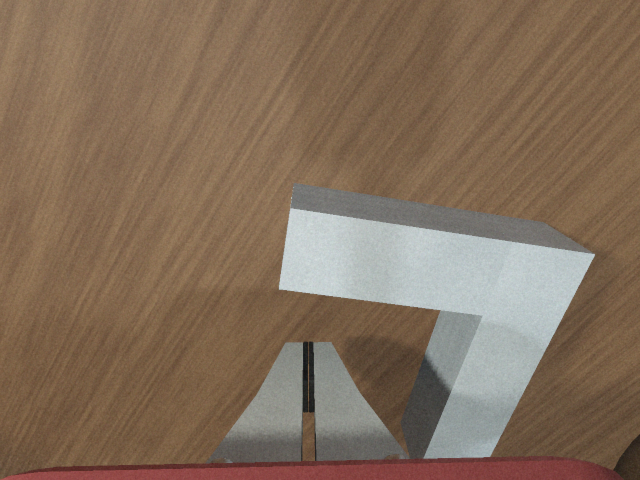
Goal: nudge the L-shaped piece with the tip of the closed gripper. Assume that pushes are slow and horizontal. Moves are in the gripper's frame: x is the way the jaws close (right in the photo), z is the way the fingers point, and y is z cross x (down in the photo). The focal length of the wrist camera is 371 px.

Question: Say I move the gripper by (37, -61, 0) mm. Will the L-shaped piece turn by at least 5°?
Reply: Yes.

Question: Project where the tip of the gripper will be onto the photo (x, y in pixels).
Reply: (442, 182)

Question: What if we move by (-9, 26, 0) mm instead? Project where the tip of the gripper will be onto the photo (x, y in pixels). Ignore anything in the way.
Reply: (283, 411)

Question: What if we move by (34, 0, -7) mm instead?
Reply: (410, 368)
